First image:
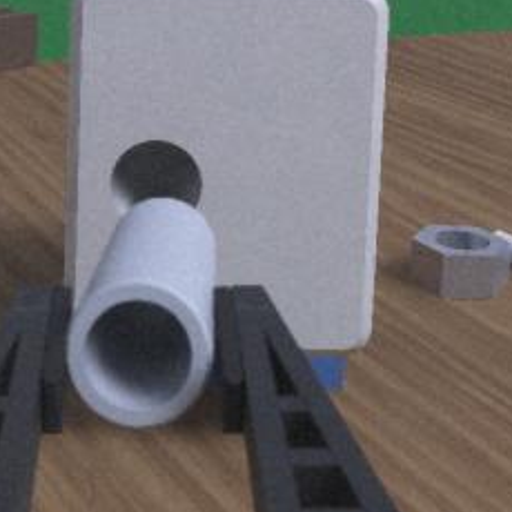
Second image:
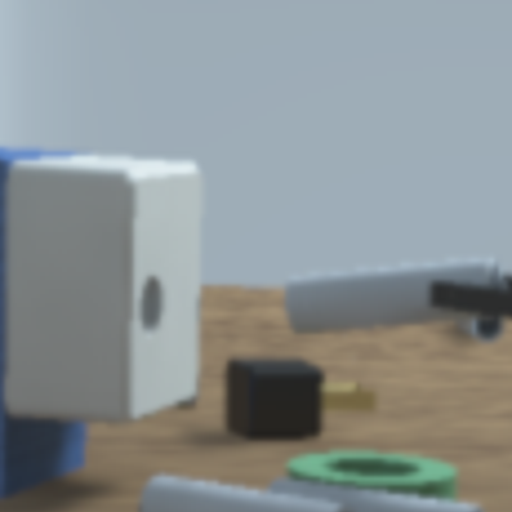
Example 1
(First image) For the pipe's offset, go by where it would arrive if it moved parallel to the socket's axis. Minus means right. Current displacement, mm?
-0.9 mm
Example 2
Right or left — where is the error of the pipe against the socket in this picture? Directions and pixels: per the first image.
Right
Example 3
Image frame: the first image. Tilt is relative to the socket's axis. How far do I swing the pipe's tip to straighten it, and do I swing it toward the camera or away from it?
10°, toward the camera
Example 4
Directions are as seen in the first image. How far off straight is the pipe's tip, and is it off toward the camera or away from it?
10°, away from the camera
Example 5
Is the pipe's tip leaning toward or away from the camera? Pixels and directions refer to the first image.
It's leaning away from the camera.
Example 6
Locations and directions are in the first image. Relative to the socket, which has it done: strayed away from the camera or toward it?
toward
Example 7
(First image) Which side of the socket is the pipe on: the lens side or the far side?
the lens side
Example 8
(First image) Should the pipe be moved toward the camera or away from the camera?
away from the camera
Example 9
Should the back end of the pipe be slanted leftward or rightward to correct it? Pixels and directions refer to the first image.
It should be slanted rightward.
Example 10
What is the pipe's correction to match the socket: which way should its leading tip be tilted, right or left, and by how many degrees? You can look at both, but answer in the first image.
Left, 3 degrees
